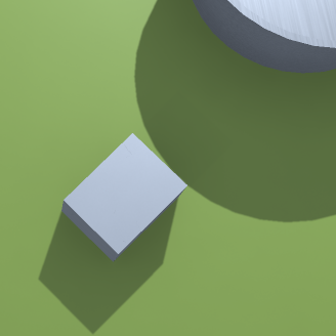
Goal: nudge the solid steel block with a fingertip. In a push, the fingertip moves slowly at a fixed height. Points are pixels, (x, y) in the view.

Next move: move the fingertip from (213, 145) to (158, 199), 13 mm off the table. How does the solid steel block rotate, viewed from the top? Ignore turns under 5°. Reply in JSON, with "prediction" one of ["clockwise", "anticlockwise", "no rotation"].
{"prediction": "clockwise"}
